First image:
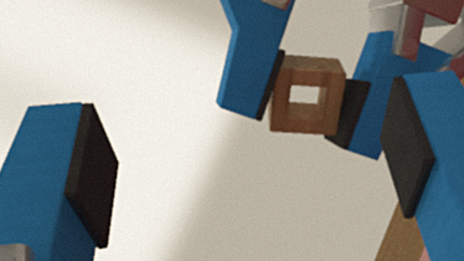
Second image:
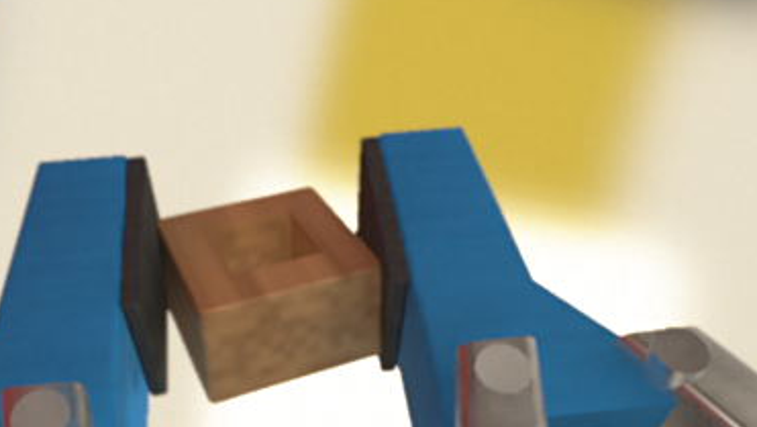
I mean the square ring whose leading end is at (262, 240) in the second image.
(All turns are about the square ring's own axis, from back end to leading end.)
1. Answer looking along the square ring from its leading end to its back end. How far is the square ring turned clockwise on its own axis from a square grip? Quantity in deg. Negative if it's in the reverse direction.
-17
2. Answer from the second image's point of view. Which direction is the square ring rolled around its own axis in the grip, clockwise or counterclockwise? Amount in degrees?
counterclockwise, 17°
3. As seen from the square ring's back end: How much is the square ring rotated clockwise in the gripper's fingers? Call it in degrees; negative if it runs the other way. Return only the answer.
17
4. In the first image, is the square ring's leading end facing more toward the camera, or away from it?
toward
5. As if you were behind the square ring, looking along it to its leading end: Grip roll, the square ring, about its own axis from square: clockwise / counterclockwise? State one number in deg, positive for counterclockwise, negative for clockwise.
-17
